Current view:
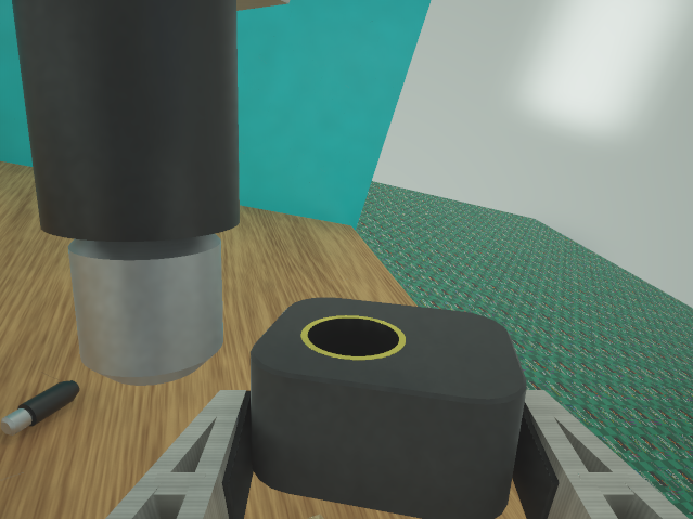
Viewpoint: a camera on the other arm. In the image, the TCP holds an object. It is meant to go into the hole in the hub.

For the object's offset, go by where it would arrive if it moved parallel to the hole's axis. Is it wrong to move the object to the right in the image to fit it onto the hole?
No
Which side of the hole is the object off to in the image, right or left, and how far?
Left, 22.9 mm
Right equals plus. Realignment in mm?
22.9 mm
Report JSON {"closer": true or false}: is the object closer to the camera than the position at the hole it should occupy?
{"closer": true}
